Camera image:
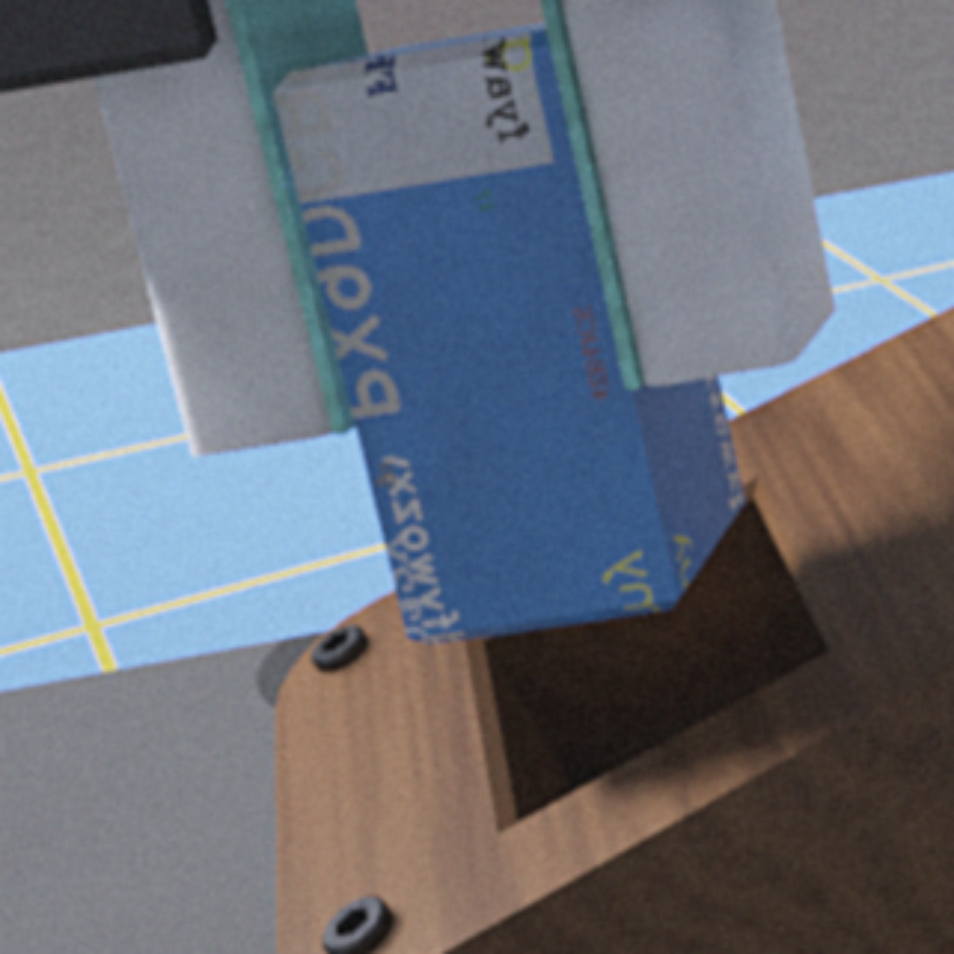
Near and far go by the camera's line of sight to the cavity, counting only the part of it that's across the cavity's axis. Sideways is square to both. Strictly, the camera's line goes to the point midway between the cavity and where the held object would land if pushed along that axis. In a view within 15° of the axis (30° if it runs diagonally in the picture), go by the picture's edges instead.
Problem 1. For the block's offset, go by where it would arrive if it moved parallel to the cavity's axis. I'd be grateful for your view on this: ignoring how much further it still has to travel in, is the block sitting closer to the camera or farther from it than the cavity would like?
closer
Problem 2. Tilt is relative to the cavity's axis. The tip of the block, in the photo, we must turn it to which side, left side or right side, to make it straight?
right
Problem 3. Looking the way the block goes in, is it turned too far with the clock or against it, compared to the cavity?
With it
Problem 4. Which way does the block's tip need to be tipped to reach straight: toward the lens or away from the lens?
Away from the lens, by 13°.
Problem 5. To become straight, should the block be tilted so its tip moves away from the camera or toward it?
It should be tilted so its tip moves away from the camera.
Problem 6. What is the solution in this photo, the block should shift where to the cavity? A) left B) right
B
